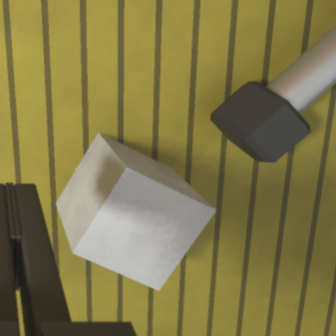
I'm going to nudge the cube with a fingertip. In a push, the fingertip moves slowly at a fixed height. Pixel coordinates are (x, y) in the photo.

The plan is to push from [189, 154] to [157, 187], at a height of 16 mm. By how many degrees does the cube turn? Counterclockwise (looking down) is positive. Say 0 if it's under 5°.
-18
